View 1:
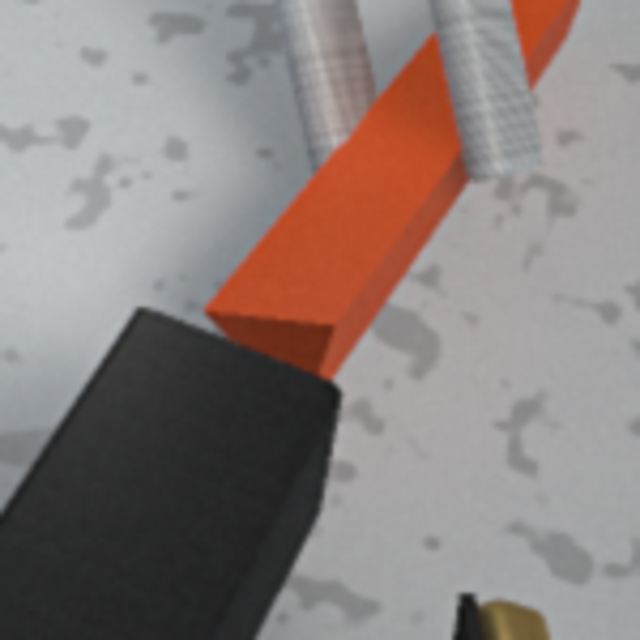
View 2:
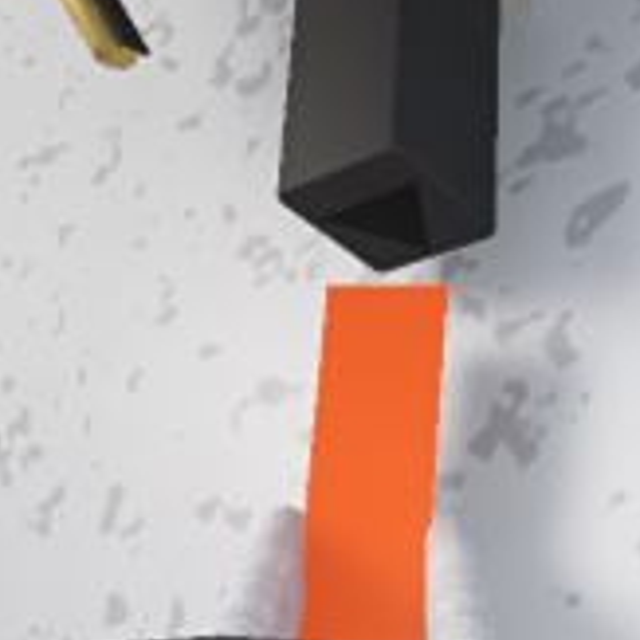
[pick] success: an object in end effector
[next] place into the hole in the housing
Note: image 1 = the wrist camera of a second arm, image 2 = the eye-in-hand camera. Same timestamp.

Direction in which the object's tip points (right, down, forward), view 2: [0.07, -0.97, 0.25]

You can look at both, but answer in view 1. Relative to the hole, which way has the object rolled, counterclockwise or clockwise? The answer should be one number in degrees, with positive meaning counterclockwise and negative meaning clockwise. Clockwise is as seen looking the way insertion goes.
-25

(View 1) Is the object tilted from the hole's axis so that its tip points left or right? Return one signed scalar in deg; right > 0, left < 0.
-5
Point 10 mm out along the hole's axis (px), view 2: [384, 276]
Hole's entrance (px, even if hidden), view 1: [233, 415]
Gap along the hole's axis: 12.4 mm

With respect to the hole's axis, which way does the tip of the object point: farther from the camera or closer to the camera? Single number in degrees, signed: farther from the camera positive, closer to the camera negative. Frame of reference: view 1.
-2

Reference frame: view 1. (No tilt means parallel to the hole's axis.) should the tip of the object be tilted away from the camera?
yes
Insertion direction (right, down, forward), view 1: [-0.43, 0.72, -0.54]
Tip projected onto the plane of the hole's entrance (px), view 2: [398, 227]
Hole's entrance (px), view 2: [387, 218]
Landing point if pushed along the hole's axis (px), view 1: [234, 432]
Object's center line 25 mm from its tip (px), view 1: [372, 228]
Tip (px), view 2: [394, 299]
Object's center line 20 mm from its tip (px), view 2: [384, 426]

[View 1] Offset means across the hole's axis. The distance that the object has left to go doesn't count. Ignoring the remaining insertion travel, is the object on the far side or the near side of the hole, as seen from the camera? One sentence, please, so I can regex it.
It is on the far side.

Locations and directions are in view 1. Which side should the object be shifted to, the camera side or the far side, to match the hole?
The camera side, 2.9 mm.
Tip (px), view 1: [279, 353]
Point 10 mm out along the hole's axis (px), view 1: [271, 350]
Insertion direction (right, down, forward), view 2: [0.04, -0.94, 0.34]
